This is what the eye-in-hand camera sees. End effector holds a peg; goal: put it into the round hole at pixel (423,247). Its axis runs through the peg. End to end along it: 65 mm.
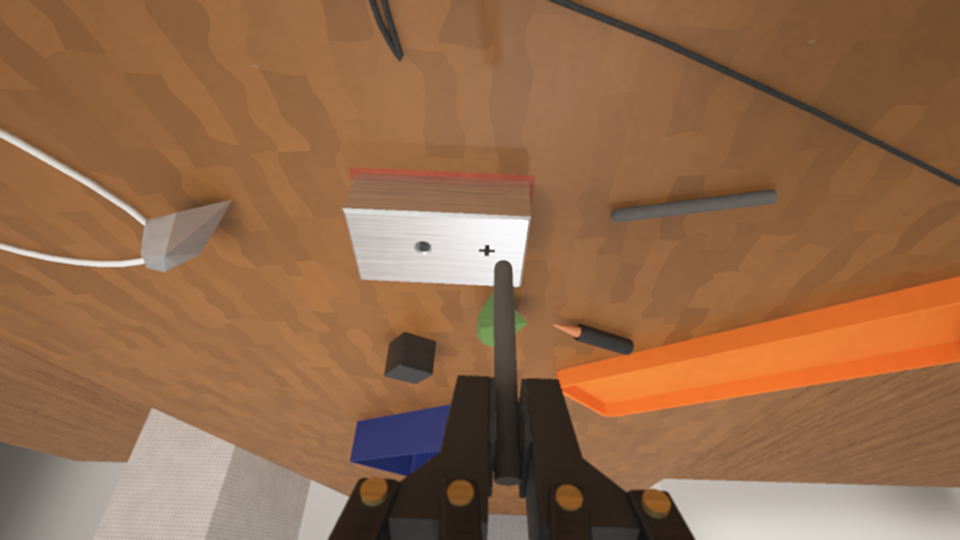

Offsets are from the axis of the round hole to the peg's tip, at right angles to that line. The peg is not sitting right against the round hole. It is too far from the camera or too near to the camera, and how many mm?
Too near to the camera, by 30.1 mm.
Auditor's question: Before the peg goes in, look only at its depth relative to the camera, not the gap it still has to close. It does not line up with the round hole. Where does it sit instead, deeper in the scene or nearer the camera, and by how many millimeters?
Nearer the camera, 30.1 mm
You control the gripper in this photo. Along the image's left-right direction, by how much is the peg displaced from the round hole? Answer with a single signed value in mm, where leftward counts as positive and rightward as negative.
-28.8 mm
